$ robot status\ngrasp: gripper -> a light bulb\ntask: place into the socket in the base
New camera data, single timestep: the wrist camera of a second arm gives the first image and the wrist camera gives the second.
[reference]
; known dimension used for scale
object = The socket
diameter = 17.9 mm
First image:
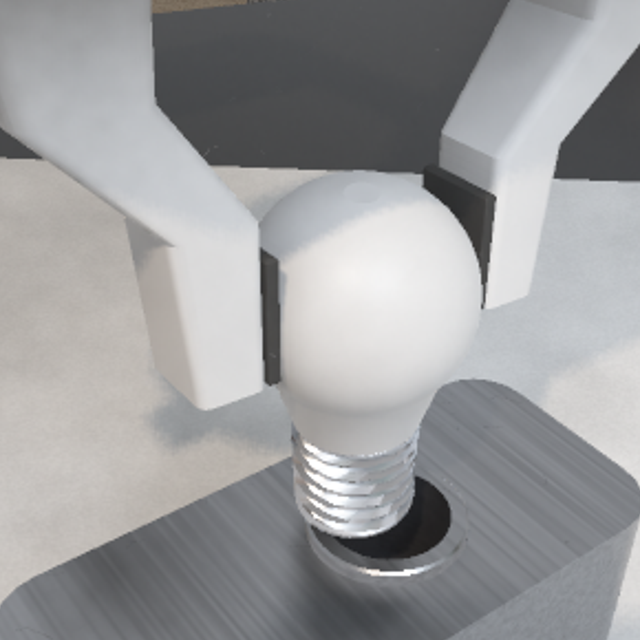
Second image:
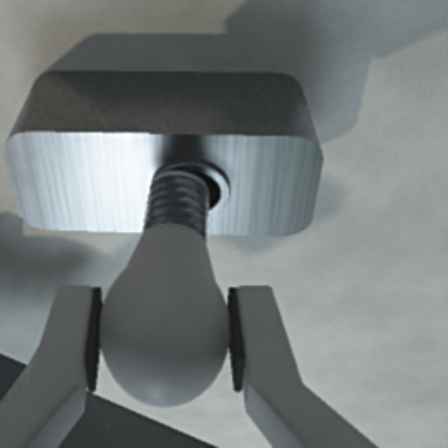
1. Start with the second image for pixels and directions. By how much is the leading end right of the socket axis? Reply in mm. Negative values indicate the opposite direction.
-3.1

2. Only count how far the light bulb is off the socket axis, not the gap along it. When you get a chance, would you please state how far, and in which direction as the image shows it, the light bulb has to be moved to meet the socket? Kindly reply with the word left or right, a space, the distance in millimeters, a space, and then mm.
right 3.1 mm

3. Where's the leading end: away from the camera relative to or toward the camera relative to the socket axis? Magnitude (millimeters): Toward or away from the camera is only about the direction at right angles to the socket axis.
toward, 4.0 mm

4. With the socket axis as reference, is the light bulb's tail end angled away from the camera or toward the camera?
away

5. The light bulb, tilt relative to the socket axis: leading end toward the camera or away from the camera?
toward

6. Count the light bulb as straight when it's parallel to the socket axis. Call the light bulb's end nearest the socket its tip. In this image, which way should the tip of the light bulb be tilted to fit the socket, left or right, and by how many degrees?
Left, 4 degrees

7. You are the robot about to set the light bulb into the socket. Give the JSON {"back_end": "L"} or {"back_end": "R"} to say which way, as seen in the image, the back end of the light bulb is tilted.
{"back_end": "L"}
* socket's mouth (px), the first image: (387, 512)
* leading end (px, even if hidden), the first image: (353, 493)
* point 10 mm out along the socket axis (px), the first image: (390, 459)
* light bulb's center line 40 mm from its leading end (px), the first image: (360, 262)
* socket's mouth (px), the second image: (190, 193)
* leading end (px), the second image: (179, 189)
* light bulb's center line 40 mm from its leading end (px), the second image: (162, 349)
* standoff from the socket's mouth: 2.2 mm
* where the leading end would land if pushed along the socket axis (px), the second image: (179, 182)
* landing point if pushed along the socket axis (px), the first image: (352, 505)
